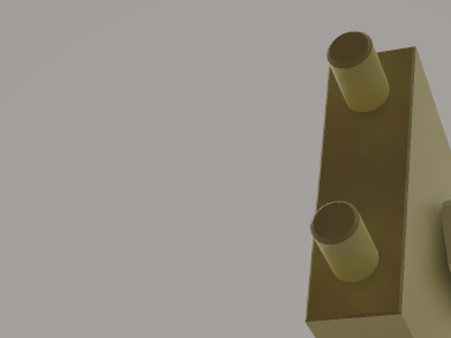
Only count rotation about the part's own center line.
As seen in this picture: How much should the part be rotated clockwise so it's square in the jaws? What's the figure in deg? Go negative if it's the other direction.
-7
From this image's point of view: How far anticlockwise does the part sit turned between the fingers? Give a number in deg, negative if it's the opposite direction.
-7
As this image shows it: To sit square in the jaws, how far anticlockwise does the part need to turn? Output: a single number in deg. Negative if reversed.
7
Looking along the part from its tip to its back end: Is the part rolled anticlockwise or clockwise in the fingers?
clockwise
